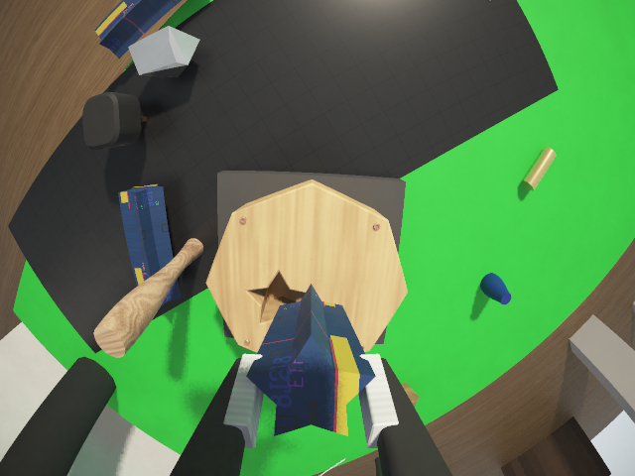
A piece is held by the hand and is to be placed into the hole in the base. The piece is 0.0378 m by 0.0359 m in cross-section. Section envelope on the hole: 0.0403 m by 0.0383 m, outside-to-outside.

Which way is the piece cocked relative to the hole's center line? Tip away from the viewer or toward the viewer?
Away

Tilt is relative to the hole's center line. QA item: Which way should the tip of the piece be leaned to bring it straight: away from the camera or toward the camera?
The tip should be leaned 14.6° toward the camera.

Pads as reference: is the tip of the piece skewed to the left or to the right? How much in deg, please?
0.0°

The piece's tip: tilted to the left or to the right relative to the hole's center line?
Right

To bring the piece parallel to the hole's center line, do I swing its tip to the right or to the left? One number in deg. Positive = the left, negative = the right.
1.7

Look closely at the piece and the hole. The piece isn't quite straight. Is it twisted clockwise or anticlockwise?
anticlockwise

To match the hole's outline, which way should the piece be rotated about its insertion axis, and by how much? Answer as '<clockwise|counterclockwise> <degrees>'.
clockwise 2.7

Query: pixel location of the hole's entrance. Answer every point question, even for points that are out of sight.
(278, 302)

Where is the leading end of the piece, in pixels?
(311, 315)

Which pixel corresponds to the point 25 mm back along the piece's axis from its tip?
(311, 327)

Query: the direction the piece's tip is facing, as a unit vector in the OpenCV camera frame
[0.00, 0.01, 1.00]

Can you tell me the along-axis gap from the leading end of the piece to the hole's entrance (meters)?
0.0112

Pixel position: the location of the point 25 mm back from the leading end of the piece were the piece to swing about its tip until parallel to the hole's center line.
(311, 338)

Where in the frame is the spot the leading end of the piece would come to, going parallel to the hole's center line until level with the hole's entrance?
(311, 306)

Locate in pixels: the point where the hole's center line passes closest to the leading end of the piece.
(276, 311)

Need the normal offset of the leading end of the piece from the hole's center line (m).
0.0211
